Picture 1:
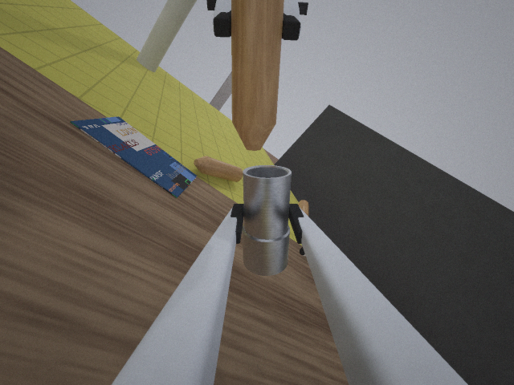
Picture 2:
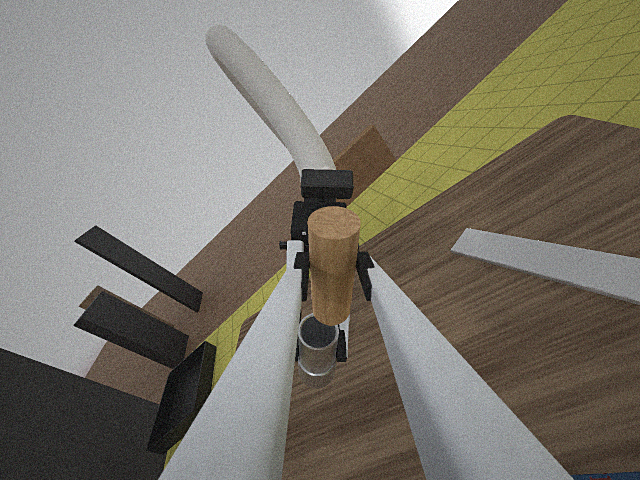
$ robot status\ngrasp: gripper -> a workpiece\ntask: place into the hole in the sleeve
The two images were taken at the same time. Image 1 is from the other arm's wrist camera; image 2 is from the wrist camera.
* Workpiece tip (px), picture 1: x=253, y=149
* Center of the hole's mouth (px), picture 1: x=267, y=171
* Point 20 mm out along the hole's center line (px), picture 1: x=267, y=139
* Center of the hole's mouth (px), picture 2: x=318, y=330
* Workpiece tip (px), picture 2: x=330, y=320
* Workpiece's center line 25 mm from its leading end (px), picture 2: x=331, y=300
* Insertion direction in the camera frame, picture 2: [-0.03, 0.75, 0.66]
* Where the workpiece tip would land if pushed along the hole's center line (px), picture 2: x=329, y=330
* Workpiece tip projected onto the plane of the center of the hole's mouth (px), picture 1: x=253, y=171
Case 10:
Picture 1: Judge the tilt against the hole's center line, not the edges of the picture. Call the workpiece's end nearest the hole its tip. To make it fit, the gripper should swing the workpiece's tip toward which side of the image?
Right
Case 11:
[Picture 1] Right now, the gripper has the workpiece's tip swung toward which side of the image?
Left
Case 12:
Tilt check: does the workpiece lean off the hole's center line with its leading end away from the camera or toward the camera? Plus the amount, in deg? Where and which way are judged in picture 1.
1° toward
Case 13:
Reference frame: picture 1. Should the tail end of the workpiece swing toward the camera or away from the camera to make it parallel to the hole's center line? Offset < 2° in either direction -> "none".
none
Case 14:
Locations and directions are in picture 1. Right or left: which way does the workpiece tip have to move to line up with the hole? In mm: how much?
8.7 mm right
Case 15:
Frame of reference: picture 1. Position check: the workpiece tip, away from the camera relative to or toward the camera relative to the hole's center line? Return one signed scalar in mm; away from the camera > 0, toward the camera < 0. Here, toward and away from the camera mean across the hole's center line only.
-0.3
